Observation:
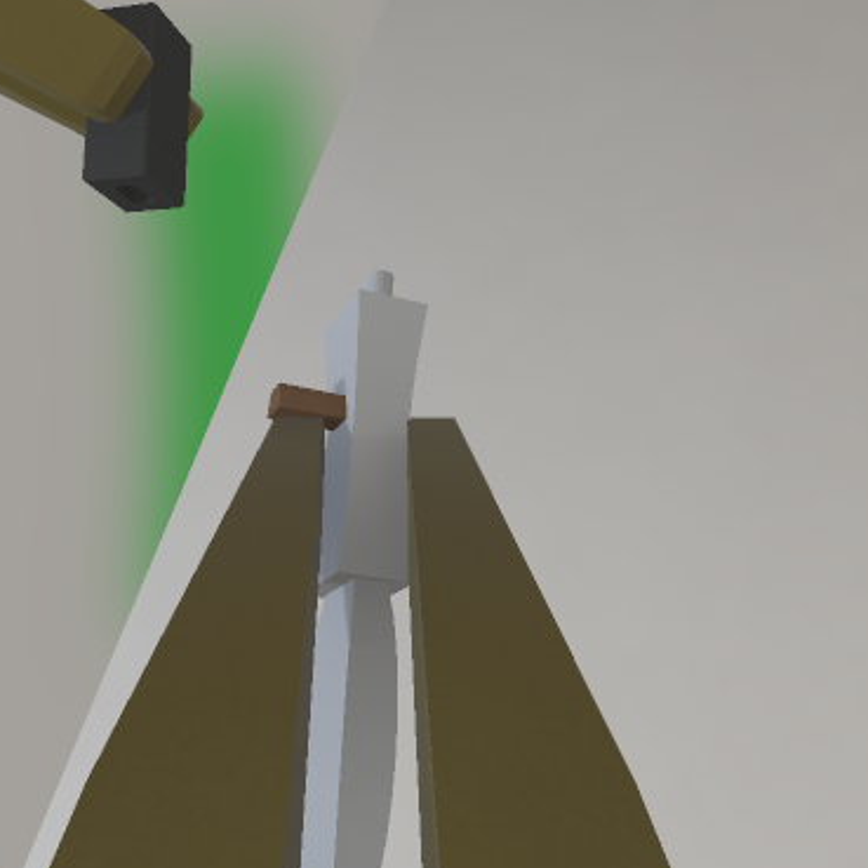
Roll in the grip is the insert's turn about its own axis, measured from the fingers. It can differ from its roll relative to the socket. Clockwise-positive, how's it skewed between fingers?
+20°
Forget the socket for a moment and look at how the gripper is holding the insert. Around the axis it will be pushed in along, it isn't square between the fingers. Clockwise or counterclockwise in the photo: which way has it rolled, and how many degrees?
clockwise, 20 degrees
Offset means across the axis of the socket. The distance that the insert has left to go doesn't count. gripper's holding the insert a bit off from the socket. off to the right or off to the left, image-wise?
to the right
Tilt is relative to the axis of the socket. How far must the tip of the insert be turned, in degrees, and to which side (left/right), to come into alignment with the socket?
4 degrees, left
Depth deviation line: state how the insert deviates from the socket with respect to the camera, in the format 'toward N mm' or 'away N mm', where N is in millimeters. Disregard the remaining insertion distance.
toward 6.4 mm
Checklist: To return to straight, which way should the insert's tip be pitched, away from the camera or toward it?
The tip should be pitched 11° toward the camera.
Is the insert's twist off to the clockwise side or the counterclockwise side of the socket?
clockwise
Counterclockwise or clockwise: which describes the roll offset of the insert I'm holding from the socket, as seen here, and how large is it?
Clockwise, 35°.
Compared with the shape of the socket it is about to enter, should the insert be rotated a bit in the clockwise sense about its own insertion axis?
No
